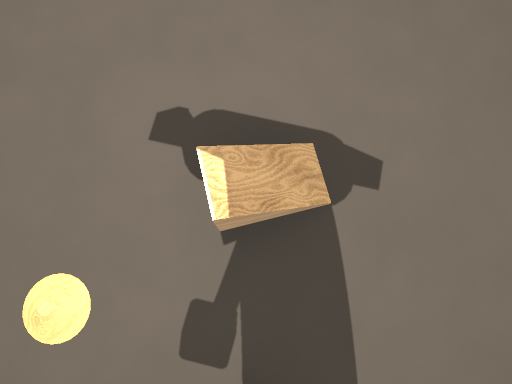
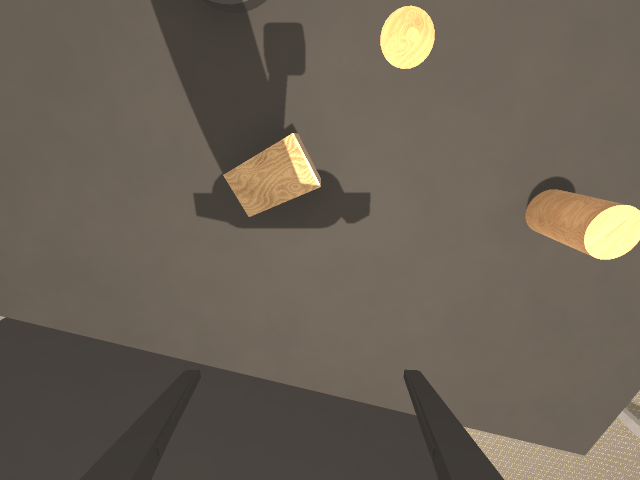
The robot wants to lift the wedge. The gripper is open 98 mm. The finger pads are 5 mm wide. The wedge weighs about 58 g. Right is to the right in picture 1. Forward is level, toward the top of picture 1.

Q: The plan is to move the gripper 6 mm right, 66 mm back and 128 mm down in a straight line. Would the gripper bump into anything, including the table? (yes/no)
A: no
